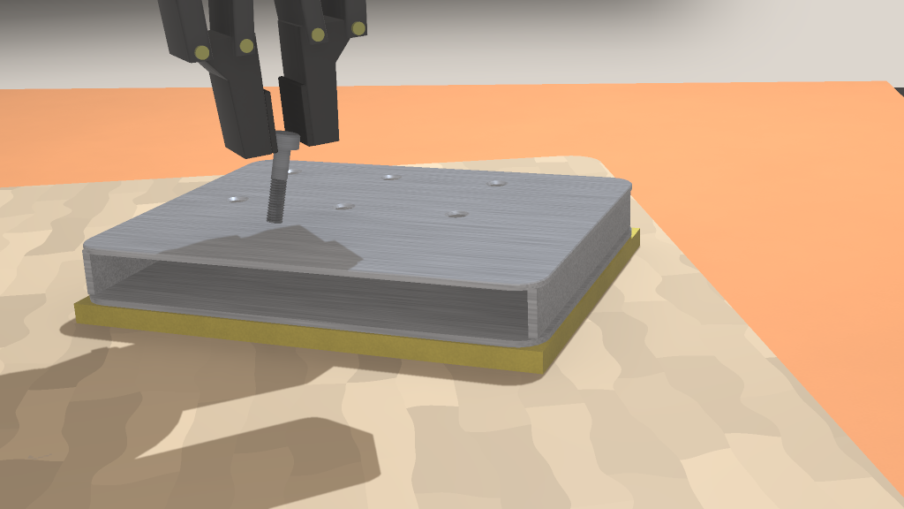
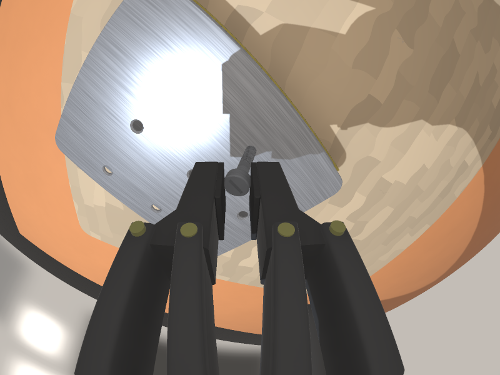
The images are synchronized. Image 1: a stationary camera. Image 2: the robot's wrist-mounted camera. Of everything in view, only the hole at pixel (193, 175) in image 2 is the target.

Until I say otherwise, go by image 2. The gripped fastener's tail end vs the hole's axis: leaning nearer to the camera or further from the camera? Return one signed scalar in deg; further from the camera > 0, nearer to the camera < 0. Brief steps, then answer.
Tip at [251, 150]
30 mm back along its center line: [236, 183]
If it were straight, that would be at [251, 184]
The difference has a component of 2.9 px further from the camera
At about 1.91 px/mm, that's 2.9 / 1.91 = 1.5 mm
Its tail end leans asin(1.5 / 30) = 3° that way, so its tip points nearer to the camera
So: 3
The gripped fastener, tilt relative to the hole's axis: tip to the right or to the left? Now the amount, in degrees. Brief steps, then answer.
Tip at [251, 150]
30 mm back along its center line: [236, 183]
If it were straight, that would be at [251, 184]
The difference has a component of 13.8 px to the left
At about 2.37 px/mm, that's 13.8 / 2.37 = 5.8 mm
Its tail end leans asin(5.8 / 30) = 11° that way, so its tip points to the right
So: right, 11°
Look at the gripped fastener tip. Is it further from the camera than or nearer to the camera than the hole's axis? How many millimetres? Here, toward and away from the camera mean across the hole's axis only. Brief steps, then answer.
Image 2: tip at [251, 150], hole at [193, 175]
Image 1: tip at [274, 221], hole at [343, 206]
Let g be the gap along the axis, d the offset away from image 2's camera, and s the offset to the right in image 2
s ≈ 29.1 mm
In image 2 it looks -23.2 mm out along the axis: 0.62 g + 0.77 d - 0.14 s = -23.2
In image 1 it looks -3.9 mm out along the axis: 0.97 g + 0.26 d - 0.04 s = -3.9
Solving: g = 4.9 mm, d = -28.8 mm
So: nearer, 28.8 mm
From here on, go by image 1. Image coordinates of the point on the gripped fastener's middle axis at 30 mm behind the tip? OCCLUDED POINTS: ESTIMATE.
[283, 138]
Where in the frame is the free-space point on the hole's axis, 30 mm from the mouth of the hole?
[338, 129]
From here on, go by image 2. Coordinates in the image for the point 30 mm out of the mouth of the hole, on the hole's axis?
[181, 209]
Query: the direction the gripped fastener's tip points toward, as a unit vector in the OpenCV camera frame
[0.23, -0.60, 0.77]
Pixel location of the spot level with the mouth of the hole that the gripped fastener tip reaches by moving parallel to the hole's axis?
[251, 146]
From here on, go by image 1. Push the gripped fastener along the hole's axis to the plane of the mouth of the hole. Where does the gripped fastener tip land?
[275, 234]
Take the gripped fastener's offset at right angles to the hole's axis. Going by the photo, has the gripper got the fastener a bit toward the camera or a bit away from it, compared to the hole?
A bit toward the camera, 31.8 mm.
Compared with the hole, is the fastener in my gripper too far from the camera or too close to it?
It's too close to the camera.
